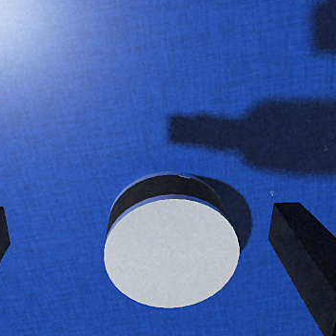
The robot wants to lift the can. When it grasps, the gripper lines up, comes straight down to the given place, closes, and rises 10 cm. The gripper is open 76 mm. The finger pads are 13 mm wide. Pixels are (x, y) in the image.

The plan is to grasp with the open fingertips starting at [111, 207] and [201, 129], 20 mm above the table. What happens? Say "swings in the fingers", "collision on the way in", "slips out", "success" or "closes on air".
collision on the way in
